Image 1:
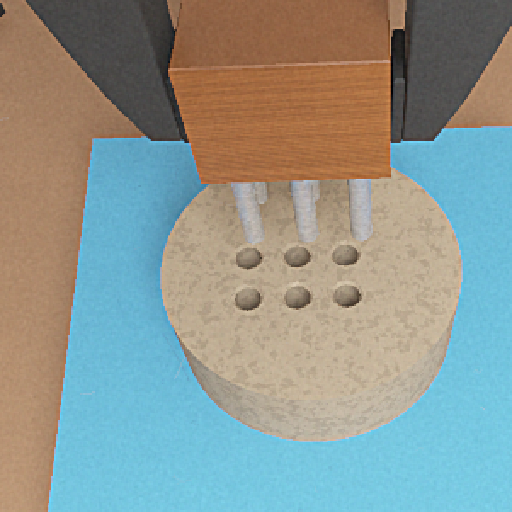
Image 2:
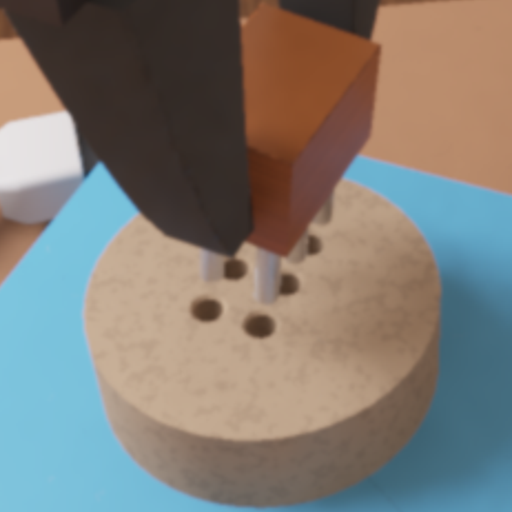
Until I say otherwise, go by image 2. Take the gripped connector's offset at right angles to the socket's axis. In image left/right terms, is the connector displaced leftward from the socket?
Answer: No
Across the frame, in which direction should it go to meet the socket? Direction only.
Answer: left
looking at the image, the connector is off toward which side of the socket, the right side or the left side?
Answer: the right side
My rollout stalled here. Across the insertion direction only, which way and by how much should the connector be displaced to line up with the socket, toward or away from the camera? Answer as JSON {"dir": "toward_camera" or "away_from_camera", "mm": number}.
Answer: {"dir": "away_from_camera", "mm": 6}
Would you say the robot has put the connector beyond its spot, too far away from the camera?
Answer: No
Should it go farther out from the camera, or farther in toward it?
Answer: Farther out from the camera, 6 mm.
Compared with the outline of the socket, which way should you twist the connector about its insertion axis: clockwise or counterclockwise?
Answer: Twist it counterclockwise.
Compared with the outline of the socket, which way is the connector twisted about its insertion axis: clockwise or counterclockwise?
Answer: It's twisted clockwise.
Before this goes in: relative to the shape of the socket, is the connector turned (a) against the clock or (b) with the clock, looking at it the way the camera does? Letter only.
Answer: b
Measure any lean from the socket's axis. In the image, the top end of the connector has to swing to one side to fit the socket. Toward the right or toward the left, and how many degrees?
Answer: Toward the left, 6°
